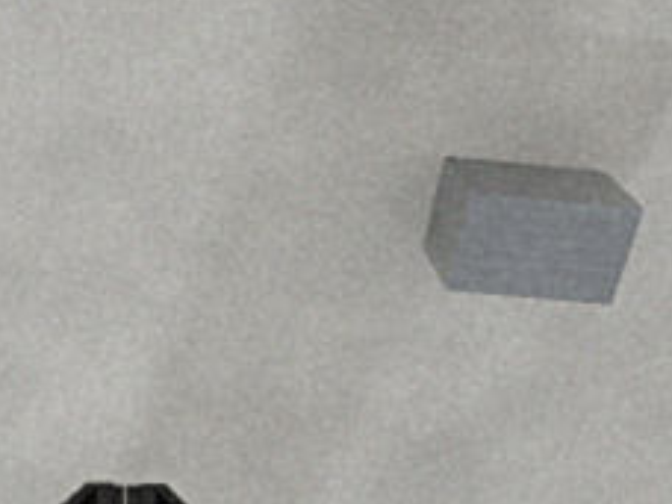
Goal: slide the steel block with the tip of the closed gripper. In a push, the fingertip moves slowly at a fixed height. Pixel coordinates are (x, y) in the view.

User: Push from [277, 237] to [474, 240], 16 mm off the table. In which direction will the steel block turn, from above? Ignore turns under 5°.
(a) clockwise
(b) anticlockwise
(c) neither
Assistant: c
